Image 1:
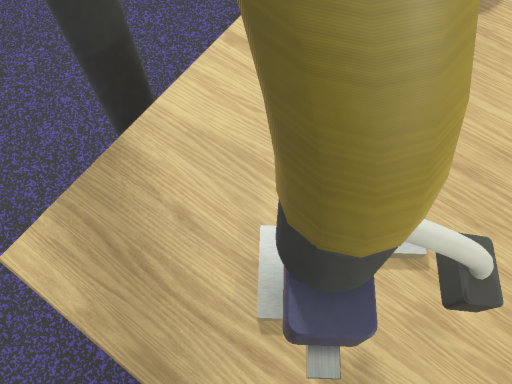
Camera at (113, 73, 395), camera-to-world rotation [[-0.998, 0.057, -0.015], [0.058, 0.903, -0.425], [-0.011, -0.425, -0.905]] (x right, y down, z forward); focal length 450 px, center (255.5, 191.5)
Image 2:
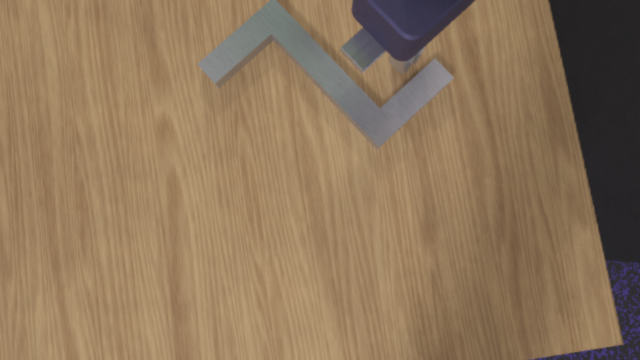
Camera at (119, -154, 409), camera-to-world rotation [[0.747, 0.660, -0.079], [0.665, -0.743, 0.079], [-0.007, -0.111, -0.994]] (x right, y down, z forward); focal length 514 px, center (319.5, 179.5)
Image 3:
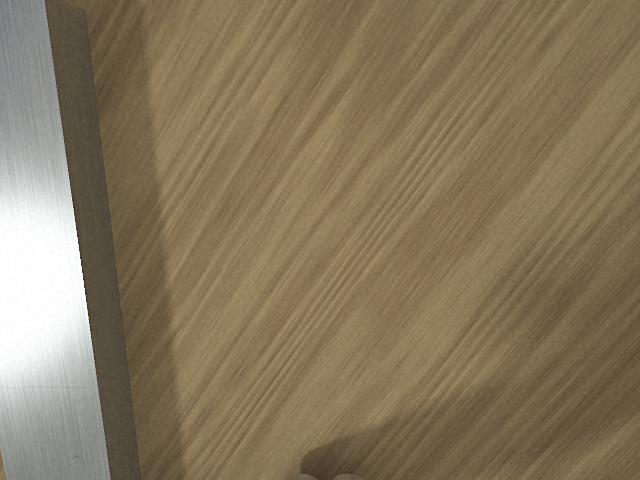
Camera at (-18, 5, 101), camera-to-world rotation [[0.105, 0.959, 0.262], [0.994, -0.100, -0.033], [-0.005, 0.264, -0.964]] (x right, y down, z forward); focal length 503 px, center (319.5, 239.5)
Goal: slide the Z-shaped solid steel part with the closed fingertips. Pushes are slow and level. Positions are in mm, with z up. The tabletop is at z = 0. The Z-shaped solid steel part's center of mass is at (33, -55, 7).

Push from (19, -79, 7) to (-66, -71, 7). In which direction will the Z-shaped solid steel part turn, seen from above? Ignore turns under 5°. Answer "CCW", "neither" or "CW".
CW
